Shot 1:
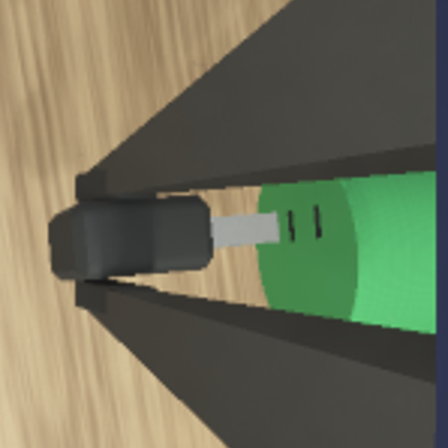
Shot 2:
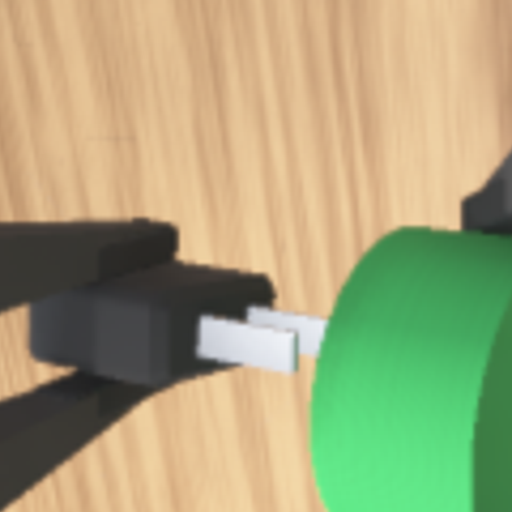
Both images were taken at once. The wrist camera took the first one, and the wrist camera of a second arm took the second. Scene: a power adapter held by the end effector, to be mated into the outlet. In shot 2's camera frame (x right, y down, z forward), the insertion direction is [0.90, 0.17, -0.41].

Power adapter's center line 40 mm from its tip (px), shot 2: (122, 311)
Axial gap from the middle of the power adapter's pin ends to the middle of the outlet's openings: 10.9 mm
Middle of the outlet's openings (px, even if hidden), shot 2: (388, 351)
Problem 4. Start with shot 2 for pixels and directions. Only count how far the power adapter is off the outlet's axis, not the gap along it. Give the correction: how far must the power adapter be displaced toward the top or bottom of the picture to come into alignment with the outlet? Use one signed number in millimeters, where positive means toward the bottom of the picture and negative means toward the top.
-1.1 mm
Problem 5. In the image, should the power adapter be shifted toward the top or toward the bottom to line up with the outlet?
Toward the top
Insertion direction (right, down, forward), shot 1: [0.97, -0.07, 0.23]
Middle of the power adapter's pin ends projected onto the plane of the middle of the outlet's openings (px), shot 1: (309, 225)
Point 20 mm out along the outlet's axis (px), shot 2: (280, 332)
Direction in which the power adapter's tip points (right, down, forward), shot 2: [0.90, 0.17, -0.41]
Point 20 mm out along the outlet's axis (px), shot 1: (223, 230)
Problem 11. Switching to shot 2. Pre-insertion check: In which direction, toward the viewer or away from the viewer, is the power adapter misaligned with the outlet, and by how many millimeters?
Toward the viewer, 2.2 mm
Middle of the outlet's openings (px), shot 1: (304, 224)
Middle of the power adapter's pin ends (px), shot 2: (320, 346)
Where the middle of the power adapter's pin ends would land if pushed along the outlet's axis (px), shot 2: (380, 357)
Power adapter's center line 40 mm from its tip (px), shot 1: (92, 242)
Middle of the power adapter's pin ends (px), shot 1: (265, 229)
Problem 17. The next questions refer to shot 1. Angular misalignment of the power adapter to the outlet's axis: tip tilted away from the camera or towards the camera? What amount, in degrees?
0°
